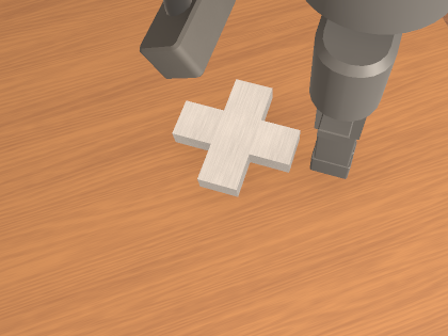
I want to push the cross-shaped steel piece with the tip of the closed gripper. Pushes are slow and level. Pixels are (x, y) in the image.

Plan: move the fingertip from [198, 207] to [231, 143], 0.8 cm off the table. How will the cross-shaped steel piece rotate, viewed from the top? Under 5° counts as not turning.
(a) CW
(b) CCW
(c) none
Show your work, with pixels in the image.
In the image, it goes mostly up.
The center of mass is at [237, 136].
The push's line passes through the center of mass.
Pushing up, through the center of mass, slides it with almost no turn.
Answer: c
